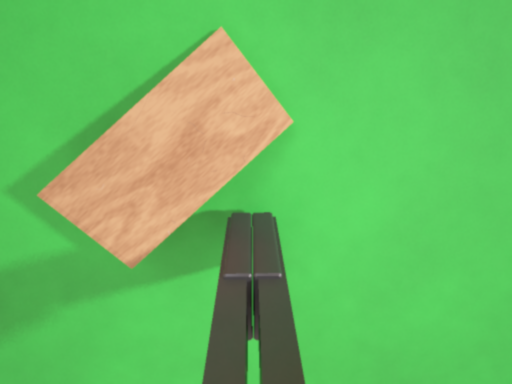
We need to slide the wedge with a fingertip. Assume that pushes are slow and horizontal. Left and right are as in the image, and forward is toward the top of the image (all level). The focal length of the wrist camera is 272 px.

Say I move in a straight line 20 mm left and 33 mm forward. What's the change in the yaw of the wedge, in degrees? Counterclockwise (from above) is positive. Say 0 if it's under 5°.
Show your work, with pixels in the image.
The push goes from (252, 239) to (195, 162).
In the image, it goes mostly up.
The center of mass is at (158, 169).
The push's line passes right of the center of mass.
Pushing up, right of the center of mass, turns it counterclockwise.
Answer: 34

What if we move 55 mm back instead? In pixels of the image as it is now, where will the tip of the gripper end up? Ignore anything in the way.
(252, 334)

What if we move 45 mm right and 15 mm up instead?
(378, 262)

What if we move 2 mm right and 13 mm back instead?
(257, 266)
